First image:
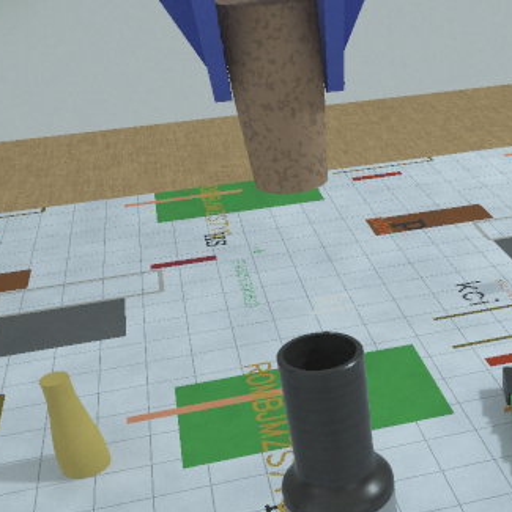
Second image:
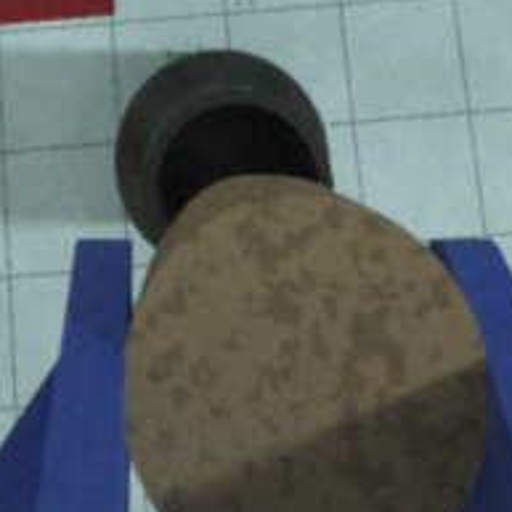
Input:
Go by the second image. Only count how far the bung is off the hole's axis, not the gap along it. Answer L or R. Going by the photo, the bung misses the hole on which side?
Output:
L

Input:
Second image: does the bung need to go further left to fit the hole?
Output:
no

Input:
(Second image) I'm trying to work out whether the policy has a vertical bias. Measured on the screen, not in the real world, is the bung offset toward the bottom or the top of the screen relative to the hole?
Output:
Bottom

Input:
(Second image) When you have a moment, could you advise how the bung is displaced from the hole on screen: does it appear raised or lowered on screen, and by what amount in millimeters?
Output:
Lowered, 3.2 mm
